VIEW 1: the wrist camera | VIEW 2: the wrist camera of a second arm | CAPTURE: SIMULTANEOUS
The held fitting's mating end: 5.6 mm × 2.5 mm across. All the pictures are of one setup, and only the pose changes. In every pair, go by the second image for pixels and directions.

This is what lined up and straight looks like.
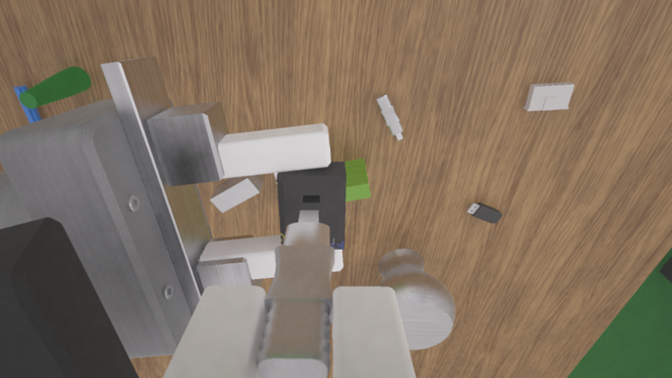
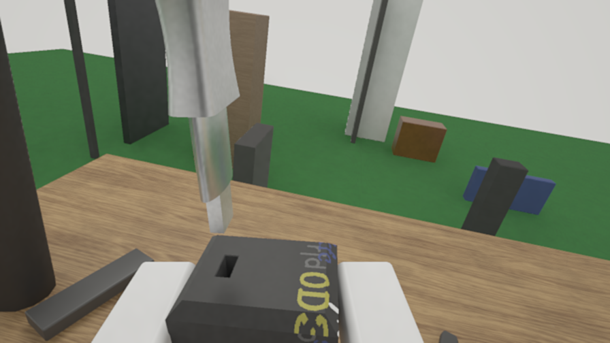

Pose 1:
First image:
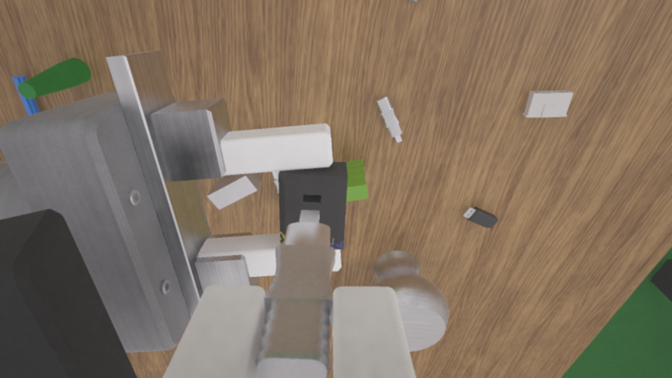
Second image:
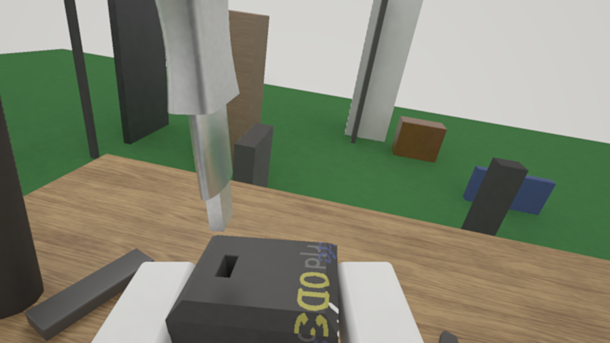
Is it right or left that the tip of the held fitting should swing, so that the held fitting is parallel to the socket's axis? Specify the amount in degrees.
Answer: 0°
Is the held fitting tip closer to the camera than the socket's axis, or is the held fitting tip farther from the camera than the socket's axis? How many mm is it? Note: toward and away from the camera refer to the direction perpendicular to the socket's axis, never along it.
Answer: 0.0 mm
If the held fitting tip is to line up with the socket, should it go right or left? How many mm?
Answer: 0.0 mm
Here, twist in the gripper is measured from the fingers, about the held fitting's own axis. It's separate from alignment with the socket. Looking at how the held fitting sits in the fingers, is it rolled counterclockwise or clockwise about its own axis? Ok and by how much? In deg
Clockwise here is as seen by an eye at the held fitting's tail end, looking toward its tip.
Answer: Clockwise, 2°

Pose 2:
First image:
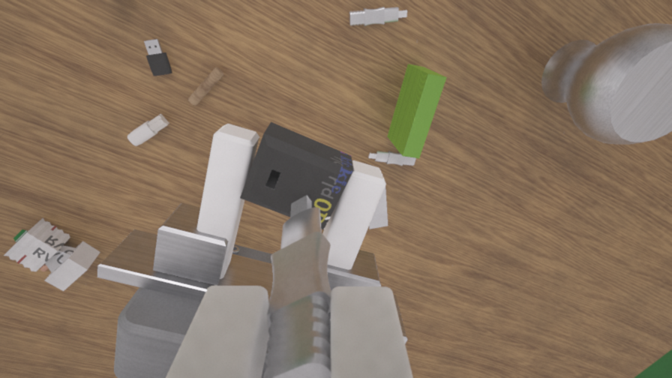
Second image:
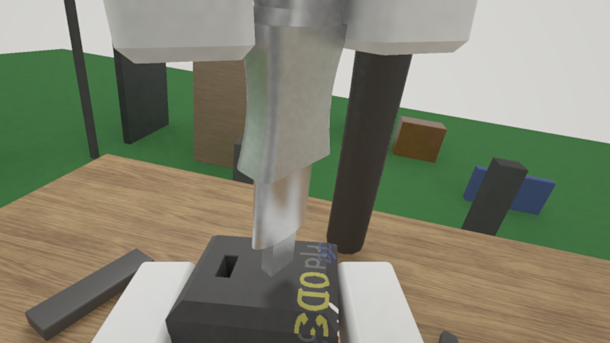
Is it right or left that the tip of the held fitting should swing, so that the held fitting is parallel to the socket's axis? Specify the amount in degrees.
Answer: Right, 4°
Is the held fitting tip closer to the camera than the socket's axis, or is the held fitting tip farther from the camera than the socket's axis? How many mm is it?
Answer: Closer, 4.9 mm
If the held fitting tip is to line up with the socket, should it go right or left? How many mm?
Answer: Left, 9.3 mm
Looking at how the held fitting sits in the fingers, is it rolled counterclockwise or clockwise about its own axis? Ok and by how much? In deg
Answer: Counterclockwise, 31°

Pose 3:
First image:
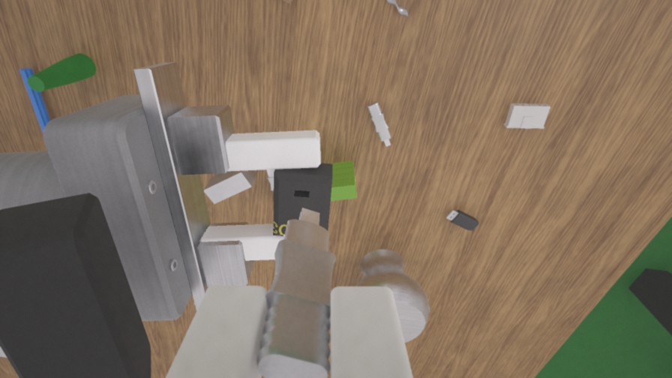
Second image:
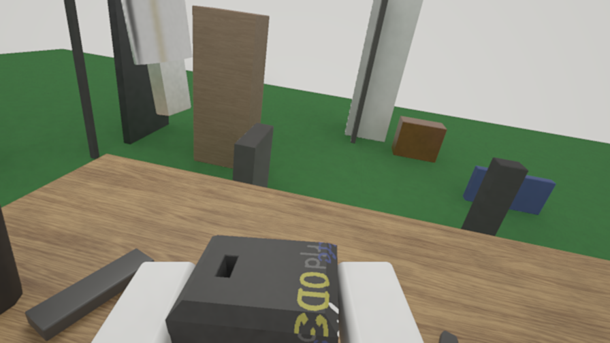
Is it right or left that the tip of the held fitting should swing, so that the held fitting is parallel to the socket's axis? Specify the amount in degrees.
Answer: 0°
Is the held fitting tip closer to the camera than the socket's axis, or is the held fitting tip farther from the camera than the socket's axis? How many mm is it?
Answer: Farther, 7.2 mm
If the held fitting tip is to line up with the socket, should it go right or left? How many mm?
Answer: Right, 5.3 mm
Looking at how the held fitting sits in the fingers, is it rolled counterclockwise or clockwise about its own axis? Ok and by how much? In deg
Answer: Clockwise, 19°

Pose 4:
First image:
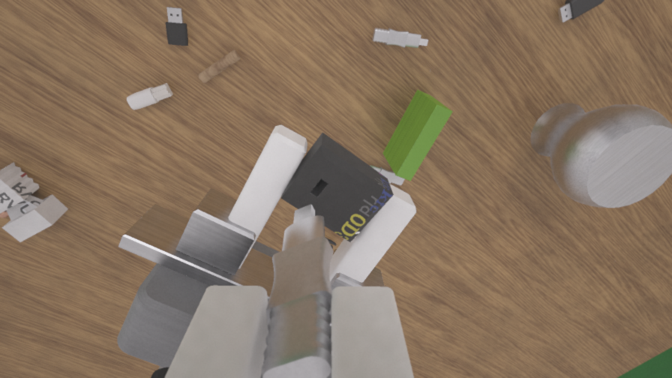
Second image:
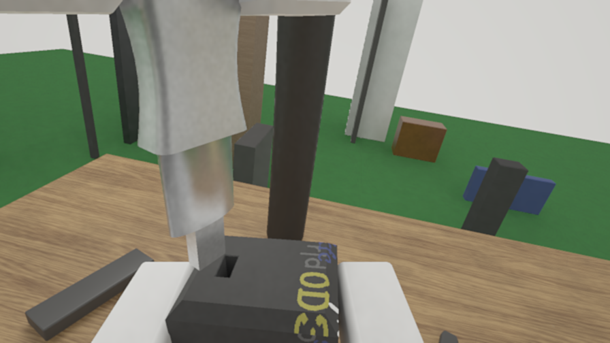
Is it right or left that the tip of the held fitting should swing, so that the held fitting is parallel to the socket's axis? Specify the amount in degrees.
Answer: Right, 3°
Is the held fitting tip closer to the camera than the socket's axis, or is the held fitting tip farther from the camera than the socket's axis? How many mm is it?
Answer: Closer, 5.1 mm
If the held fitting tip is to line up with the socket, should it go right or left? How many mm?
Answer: Right, 3.2 mm
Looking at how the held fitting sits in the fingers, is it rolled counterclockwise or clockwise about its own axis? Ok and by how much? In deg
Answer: Counterclockwise, 24°

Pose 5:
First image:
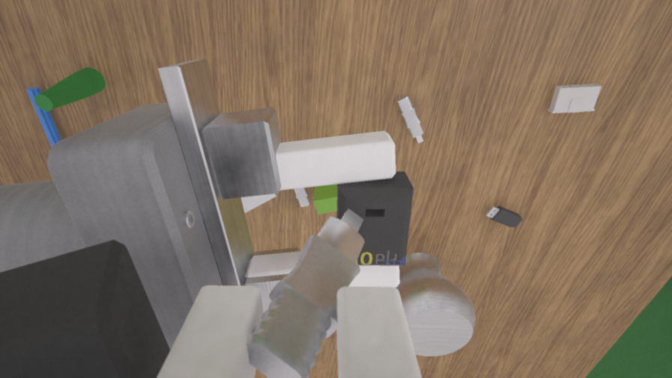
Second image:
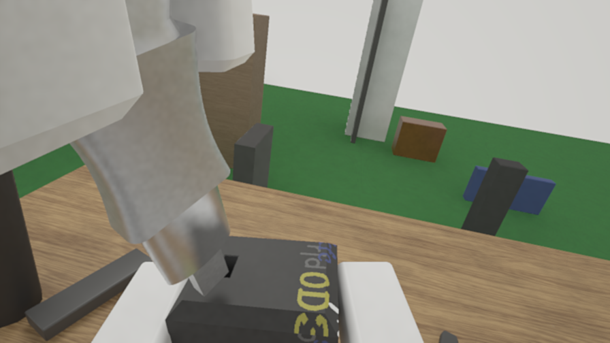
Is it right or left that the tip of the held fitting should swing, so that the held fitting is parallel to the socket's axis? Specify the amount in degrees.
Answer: Left, 7°
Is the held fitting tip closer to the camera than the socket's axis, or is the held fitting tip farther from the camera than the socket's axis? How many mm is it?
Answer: Closer, 6.0 mm
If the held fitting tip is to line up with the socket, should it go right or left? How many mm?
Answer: Right, 3.0 mm
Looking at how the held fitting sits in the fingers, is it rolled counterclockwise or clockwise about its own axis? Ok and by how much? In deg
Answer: Clockwise, 31°
